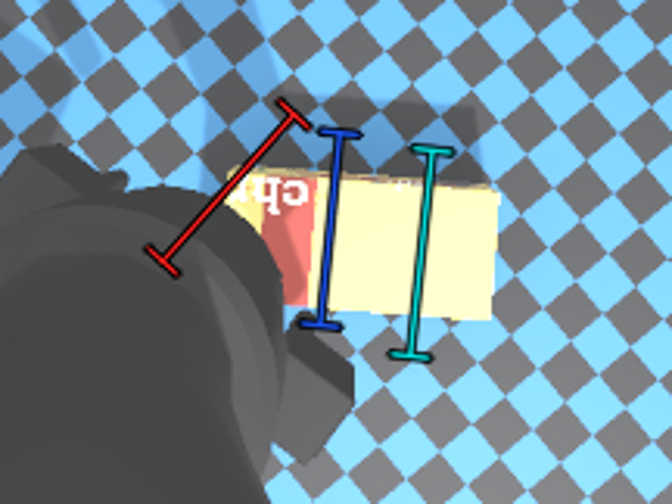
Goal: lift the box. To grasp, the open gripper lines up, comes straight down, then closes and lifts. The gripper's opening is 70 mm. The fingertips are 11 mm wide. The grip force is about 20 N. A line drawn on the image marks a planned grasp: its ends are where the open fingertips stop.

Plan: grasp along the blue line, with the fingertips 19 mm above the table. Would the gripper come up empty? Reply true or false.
false
